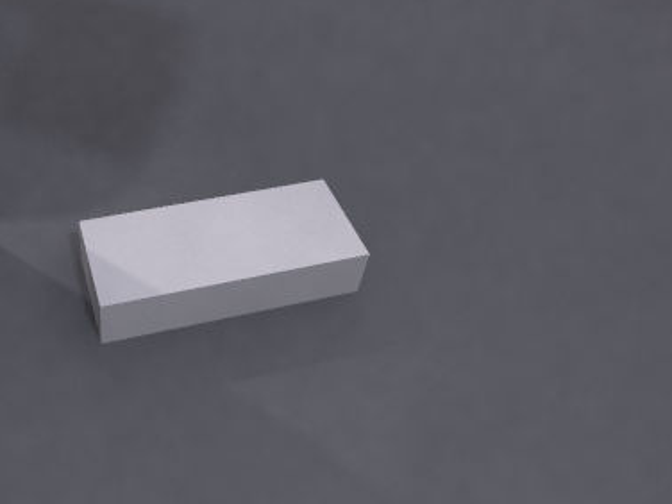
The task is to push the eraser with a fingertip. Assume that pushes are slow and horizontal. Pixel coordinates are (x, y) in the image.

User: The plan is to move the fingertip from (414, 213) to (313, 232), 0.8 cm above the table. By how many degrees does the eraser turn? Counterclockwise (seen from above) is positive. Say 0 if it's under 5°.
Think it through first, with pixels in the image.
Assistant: In the image, it goes mostly left.
The center of mass is at (219, 256). Projected to the push's height, it's at (219, 251).
The push's line passes through the center of mass.
Pushing left, through the center of mass, slides it with almost no turn.
Answer: 0
